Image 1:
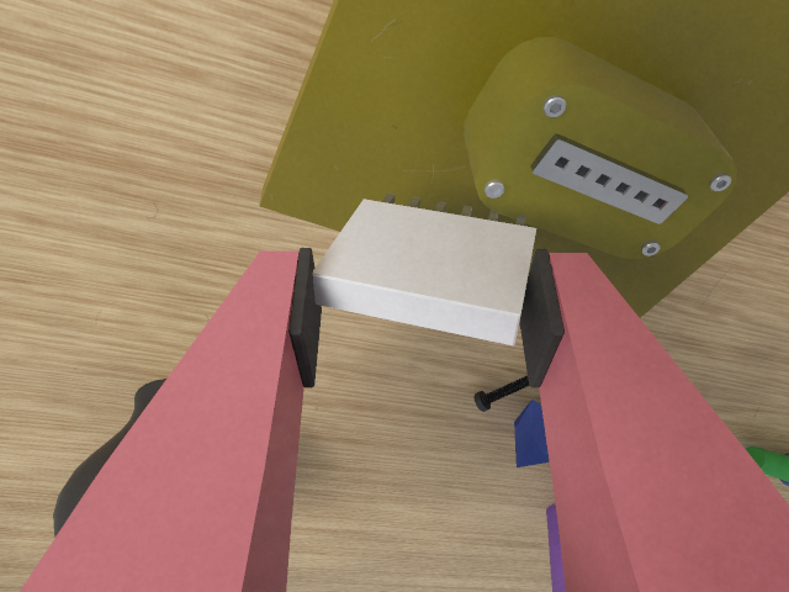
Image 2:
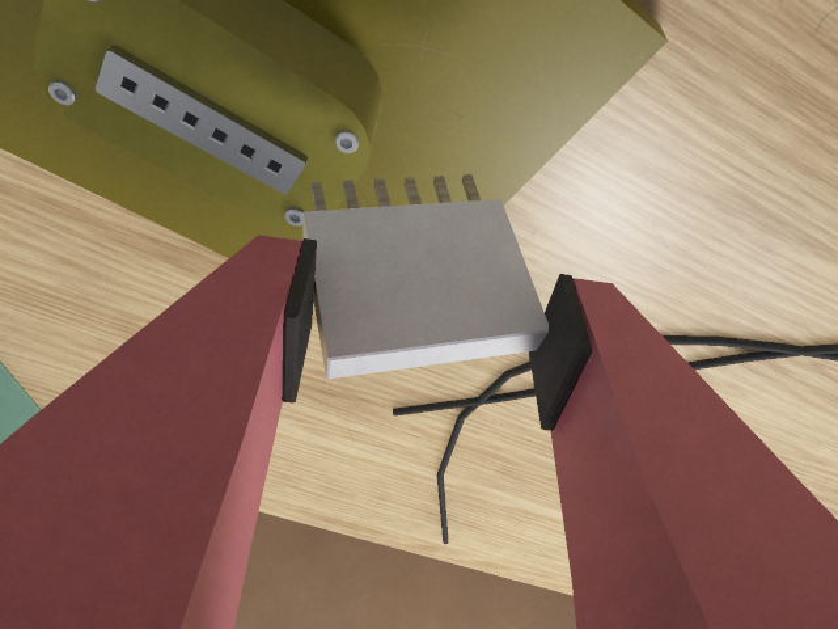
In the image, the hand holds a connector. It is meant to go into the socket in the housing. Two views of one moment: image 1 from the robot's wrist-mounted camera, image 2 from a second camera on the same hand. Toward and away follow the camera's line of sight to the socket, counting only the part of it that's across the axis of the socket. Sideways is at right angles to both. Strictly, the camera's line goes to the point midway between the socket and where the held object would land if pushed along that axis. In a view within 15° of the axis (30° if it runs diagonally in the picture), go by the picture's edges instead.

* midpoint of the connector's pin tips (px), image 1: (454, 207)
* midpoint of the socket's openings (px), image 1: (612, 184)
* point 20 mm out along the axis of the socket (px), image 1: (646, 254)
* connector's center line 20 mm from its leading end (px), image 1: (430, 264)
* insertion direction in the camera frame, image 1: [-0.06, -0.73, 0.68]
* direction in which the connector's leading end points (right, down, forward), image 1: [0.27, -0.57, 0.78]
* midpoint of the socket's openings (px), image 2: (204, 128)
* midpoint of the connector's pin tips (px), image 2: (393, 181)
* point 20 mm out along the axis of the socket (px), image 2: (160, 201)
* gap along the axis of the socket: 5.6 mm
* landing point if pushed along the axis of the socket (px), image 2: (397, 162)
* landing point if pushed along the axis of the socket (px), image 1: (451, 189)
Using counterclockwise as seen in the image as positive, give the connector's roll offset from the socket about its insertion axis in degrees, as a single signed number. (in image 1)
25
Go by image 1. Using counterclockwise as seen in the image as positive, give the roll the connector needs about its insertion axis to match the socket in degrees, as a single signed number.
-25
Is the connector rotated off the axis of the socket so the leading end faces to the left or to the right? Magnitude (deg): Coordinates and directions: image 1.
13° right
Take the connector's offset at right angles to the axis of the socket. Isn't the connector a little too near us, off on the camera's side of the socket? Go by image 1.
Yes
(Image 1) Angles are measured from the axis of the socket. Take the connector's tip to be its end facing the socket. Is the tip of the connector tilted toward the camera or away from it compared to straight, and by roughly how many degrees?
Away from the camera, 17°
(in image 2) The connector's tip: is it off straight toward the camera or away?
Toward, by 5°.
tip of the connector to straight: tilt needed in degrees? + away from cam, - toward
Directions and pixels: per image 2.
+5°
